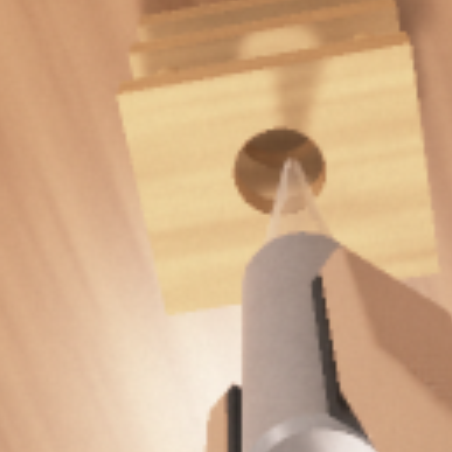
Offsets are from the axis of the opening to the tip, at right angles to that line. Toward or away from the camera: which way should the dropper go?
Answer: Away from the camera
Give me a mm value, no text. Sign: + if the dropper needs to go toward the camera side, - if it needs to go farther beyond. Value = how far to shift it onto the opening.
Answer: -1.4
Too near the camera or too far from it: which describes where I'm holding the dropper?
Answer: Too near the camera.
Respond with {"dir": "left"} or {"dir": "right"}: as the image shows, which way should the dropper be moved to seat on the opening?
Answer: {"dir": "left"}
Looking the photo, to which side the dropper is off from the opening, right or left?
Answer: Right
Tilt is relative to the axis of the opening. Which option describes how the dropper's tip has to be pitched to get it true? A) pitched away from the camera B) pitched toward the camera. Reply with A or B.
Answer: A
